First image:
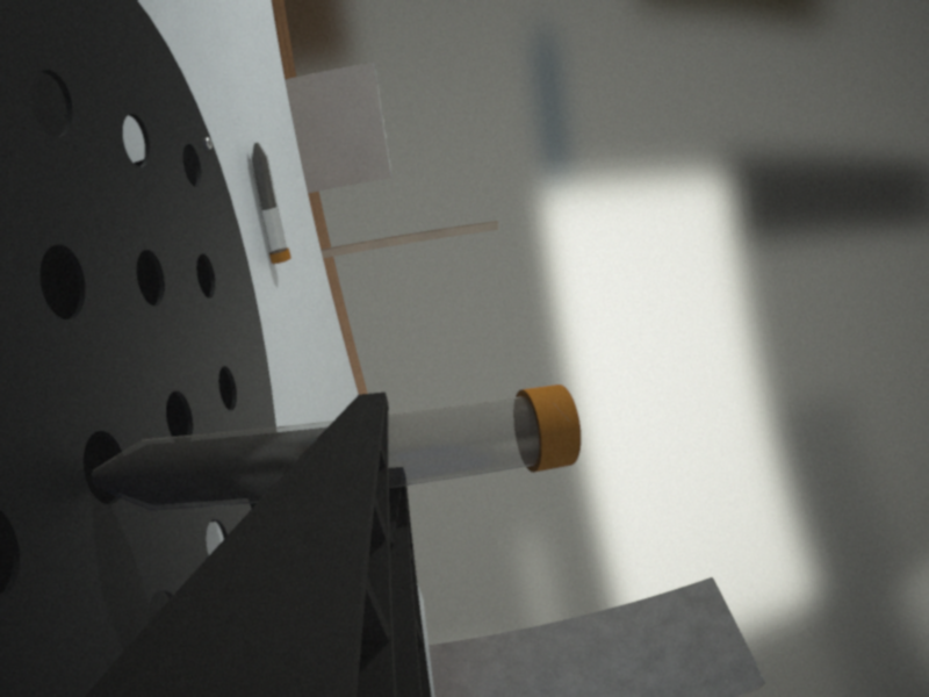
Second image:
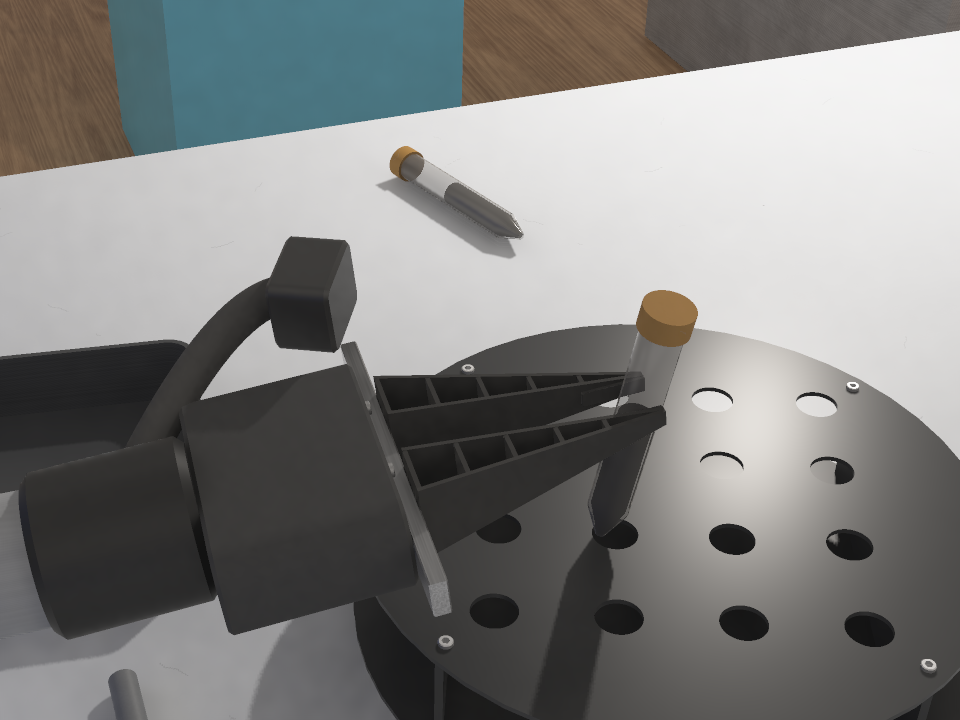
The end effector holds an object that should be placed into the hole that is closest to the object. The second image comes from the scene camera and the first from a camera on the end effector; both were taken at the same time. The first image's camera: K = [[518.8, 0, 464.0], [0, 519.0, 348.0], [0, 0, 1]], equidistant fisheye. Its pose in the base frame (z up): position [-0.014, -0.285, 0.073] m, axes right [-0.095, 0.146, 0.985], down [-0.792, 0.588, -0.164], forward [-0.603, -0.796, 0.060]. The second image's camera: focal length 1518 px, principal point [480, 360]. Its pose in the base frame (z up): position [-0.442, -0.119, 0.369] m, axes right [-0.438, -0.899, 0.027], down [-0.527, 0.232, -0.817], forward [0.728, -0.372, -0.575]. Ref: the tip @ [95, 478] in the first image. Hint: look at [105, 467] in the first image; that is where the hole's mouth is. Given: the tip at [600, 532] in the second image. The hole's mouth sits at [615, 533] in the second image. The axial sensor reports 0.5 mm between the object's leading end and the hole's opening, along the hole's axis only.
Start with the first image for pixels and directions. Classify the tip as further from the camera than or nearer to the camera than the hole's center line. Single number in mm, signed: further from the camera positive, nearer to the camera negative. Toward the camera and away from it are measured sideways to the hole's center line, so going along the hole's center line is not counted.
-5

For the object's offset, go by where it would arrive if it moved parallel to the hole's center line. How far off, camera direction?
5 mm too close to the camera.

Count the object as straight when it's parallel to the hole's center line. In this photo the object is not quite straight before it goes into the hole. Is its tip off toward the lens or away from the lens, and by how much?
Toward the lens, 9°

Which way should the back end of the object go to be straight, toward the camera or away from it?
Toward the camera, by 9°.

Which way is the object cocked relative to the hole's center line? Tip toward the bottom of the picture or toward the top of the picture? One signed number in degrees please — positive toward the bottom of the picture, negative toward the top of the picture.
-2

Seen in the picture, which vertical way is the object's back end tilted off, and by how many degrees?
Down, 2°

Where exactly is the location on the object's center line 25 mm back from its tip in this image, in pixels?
[193, 471]

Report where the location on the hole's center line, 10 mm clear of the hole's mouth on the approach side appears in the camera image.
[138, 464]

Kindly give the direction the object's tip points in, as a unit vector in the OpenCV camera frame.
[-0.97, 0.11, -0.21]

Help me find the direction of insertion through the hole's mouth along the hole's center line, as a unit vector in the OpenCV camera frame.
[-0.98, 0.16, -0.06]

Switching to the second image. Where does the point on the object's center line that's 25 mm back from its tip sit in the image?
[614, 485]

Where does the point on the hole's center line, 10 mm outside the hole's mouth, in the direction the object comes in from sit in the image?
[617, 513]

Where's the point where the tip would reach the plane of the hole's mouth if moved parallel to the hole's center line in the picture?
[600, 533]

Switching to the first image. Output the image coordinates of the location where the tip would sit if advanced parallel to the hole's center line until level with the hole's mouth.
[94, 478]

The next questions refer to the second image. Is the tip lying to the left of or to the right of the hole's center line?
left

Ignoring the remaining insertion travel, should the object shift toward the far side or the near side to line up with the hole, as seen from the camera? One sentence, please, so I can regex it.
It should shift toward the far side.

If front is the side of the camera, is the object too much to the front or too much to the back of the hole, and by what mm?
Too much to the front, 1 mm.
